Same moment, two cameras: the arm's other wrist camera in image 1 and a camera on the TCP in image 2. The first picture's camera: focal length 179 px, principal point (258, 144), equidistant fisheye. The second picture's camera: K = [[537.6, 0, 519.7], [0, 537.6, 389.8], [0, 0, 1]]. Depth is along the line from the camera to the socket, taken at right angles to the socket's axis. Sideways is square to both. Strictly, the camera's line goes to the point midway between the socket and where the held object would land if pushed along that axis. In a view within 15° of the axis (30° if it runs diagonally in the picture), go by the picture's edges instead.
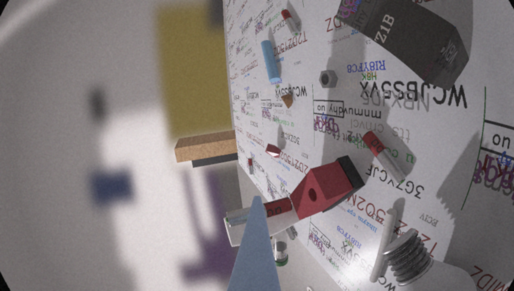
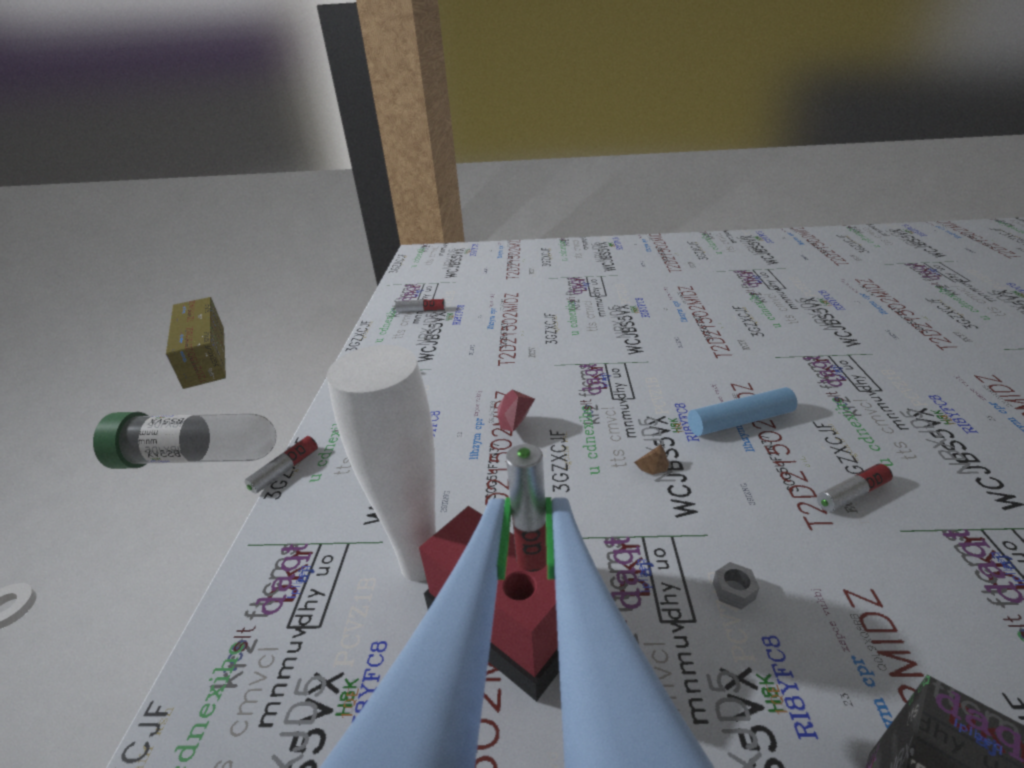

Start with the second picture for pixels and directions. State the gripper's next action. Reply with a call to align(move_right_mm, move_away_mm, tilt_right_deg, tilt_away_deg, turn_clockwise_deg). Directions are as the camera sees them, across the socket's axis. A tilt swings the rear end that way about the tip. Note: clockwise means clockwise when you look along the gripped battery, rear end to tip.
align(-5.1, 9.2, 1, -2, 0)
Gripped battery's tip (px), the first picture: (289, 203)
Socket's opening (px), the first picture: (312, 194)
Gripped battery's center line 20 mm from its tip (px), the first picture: (262, 211)
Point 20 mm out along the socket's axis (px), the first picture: (291, 201)
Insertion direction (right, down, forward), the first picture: [0.94, -0.16, 0.31]
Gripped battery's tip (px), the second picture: (532, 559)
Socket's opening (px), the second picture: (519, 585)
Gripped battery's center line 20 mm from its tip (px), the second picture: (529, 515)
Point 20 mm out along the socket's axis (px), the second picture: (516, 550)
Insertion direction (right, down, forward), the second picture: [0.05, 0.82, 0.57]
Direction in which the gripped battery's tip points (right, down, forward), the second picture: [0.07, 0.84, 0.54]
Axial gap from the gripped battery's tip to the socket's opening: 26.2 mm
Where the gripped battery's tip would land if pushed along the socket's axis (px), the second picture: (535, 607)
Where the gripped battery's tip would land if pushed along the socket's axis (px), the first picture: (319, 193)
